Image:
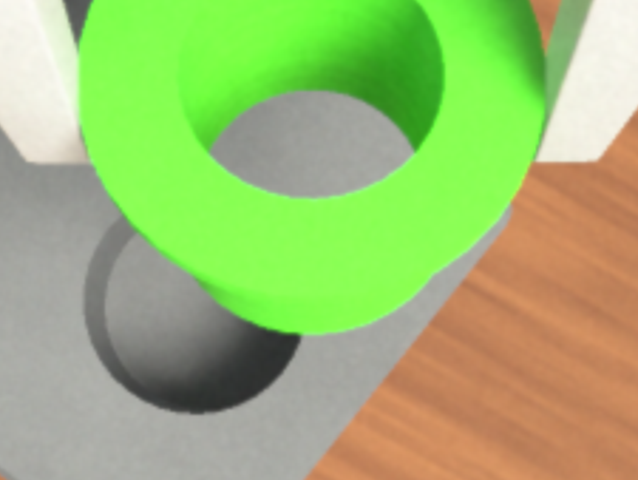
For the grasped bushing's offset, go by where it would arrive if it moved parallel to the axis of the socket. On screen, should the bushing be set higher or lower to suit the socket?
lower
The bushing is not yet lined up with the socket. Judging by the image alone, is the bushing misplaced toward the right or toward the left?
Toward the right
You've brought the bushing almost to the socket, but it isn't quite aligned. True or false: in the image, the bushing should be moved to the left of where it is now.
True
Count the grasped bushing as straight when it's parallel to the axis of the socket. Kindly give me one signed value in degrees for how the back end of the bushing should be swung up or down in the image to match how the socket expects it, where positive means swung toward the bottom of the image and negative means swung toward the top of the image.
+17.1°
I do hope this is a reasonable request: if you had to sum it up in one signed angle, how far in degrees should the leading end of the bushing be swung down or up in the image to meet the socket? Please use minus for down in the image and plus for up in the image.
+17.1°
